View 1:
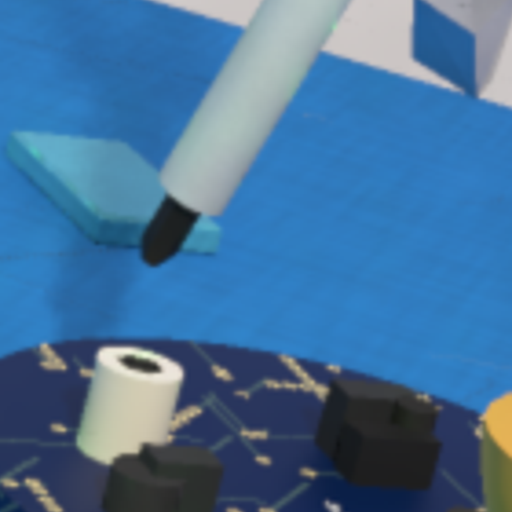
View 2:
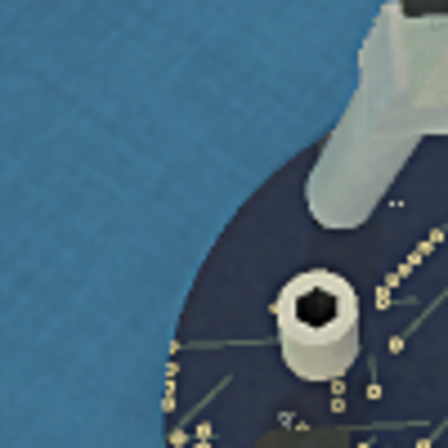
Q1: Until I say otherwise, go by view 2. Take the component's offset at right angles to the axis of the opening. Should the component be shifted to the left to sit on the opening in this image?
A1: Yes
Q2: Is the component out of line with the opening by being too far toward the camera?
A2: No
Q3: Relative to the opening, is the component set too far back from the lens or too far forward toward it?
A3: Too far back from the lens, 6.2 mm.
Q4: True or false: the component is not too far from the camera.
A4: False
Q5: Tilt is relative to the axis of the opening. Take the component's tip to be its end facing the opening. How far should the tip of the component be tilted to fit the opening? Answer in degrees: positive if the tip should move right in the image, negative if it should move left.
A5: +11.7°
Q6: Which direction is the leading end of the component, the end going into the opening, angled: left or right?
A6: left
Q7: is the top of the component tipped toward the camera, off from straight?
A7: yes
